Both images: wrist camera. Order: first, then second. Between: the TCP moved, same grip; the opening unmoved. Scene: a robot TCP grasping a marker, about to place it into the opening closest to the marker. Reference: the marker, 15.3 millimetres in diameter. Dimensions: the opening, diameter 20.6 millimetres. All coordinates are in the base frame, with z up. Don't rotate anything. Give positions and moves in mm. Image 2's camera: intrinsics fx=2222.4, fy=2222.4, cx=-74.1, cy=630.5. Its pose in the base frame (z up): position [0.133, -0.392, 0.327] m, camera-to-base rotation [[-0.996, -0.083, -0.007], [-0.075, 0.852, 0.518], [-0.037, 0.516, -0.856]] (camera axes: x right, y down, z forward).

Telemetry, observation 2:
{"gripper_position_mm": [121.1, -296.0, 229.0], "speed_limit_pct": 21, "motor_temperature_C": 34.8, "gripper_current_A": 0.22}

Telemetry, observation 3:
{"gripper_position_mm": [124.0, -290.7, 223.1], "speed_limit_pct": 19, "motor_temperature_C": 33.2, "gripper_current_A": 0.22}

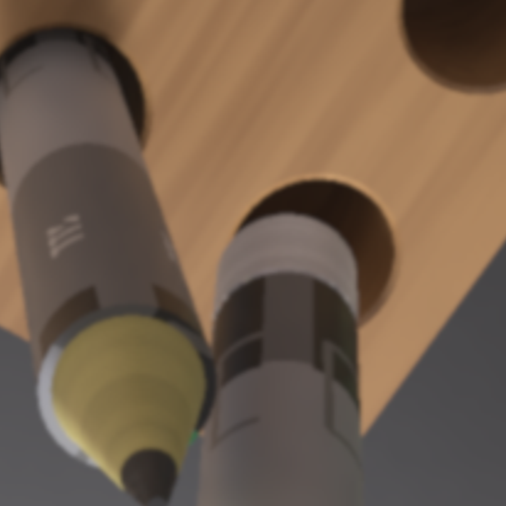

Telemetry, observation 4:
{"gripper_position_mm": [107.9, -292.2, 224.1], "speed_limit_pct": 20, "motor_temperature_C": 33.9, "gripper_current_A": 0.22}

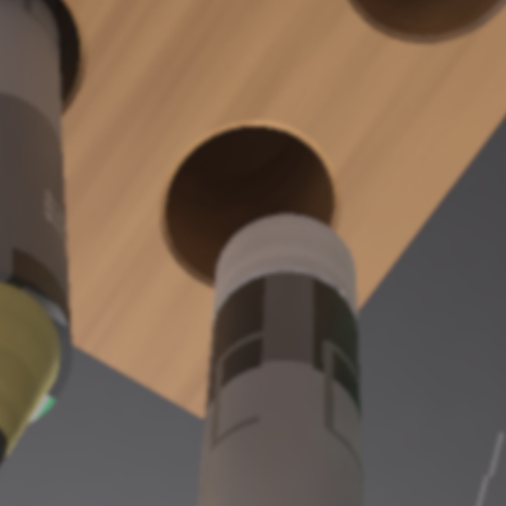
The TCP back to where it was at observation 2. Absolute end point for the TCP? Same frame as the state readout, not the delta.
[121.1, -296.0, 229.0]
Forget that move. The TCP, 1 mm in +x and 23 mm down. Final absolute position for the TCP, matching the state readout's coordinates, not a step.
[108.9, -292.2, 201.1]
